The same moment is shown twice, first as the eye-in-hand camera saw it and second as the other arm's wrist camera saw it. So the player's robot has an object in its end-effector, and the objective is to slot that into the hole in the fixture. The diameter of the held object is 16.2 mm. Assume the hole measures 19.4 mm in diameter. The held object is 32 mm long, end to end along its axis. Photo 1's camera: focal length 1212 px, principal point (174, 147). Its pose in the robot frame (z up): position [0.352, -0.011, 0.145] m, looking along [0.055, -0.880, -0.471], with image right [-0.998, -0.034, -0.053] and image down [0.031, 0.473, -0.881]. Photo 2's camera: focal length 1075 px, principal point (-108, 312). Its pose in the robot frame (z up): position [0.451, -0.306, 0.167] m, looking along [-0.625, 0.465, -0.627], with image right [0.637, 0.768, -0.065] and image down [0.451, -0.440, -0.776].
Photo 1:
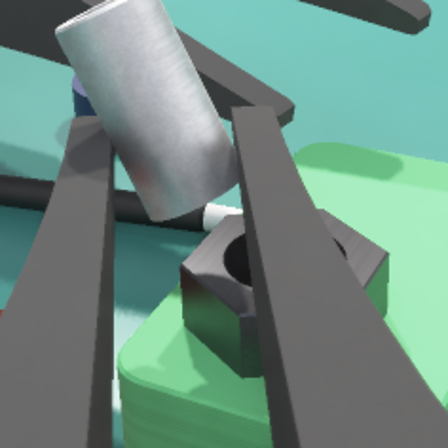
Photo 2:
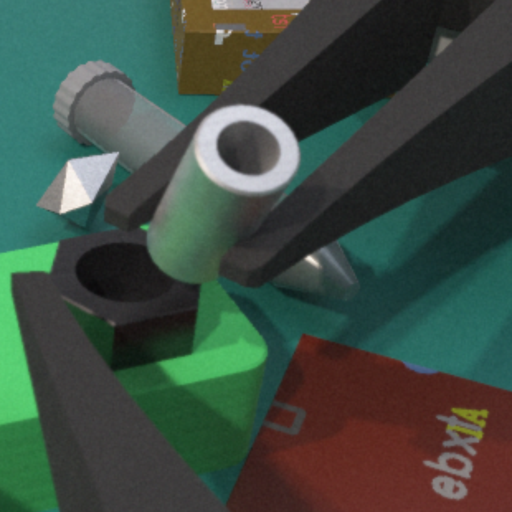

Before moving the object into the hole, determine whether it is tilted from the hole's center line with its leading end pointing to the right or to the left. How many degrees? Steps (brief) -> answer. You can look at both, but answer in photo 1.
Leading end at (197, 194)
30 mm back along its center line: (108, 17)
If it were straight, that would be at (188, 9)
The difference has a component of 84.7 px to the left
At about 6.95 px/mm, that's 84.7 / 6.95 = 12.2 mm
Its top leans asin(12.2 / 30) = 24° that way, so its leading end points to the right
=> 24 deg right

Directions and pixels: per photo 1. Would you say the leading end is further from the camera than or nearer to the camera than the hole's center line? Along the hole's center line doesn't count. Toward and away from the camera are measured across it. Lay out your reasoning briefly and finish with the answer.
Photo 1: leading end at (197, 194), hole at (284, 257)
Photo 2: leading end at (191, 242), hole at (125, 271)
Let g be the gap along the axis, d the offset away from photo 1's camera, and s the offset to the right in photo 1
s ≈ -13.0 mm
In photo 1 it looks 9.6 mm out along the axis: 0.83 g + 0.55 d + 0.02 s = 9.6
In photo 2 it looks 6.1 mm out along the axis: 0.8 g - 0.47 d + 0.37 s = 6.1
Solving: g = 12.8 mm, d = -1.4 mm
=> Nearer

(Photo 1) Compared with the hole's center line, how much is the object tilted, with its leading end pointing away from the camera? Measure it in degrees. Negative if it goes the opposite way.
-15
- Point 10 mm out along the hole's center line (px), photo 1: (283, 202)
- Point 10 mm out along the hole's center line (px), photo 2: (129, 228)
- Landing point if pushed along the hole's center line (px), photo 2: (184, 297)
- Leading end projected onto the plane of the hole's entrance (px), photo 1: (201, 264)
